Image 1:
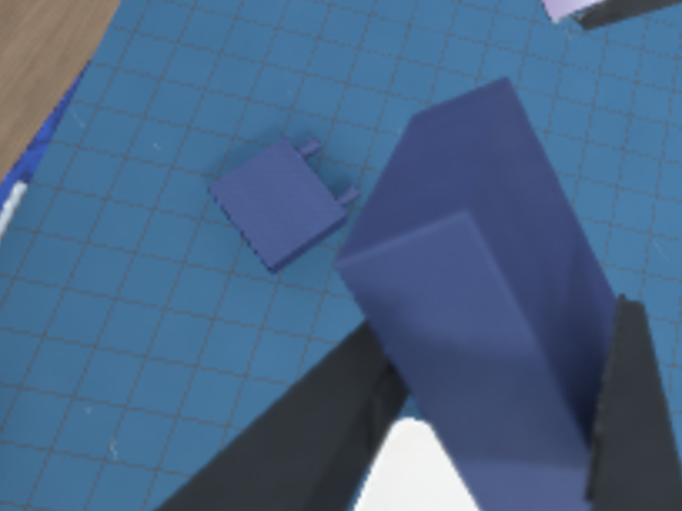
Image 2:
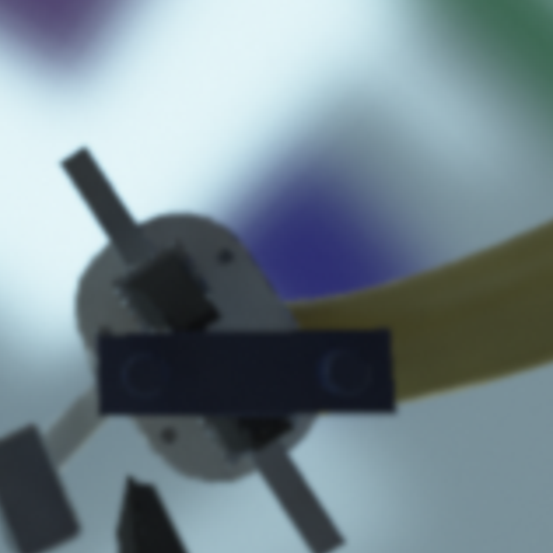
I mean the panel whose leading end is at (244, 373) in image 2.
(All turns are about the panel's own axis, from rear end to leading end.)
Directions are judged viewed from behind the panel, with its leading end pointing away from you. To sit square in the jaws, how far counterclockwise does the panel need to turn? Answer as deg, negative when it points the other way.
-31
